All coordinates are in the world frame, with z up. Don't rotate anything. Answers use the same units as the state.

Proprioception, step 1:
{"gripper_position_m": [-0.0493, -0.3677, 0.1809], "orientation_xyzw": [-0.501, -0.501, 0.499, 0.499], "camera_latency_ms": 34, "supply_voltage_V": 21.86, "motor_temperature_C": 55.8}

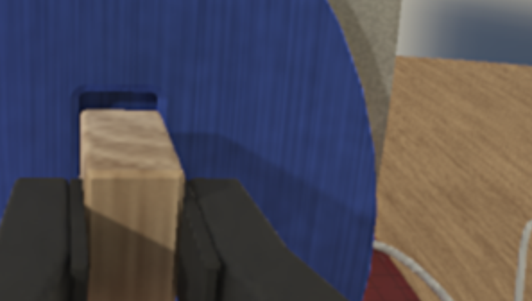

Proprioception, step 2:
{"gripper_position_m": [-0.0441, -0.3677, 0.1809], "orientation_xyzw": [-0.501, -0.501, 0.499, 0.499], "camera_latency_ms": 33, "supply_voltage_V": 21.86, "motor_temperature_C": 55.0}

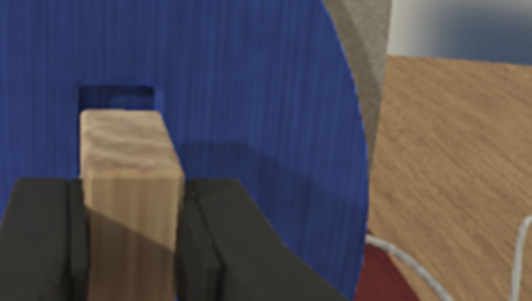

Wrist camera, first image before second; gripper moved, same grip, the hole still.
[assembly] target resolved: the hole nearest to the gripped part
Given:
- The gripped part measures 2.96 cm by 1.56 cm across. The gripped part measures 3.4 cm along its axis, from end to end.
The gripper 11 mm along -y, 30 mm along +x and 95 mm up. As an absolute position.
[-0.0141, -0.3787, 0.2759]
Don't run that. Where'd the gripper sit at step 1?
[-0.0493, -0.3677, 0.1809]
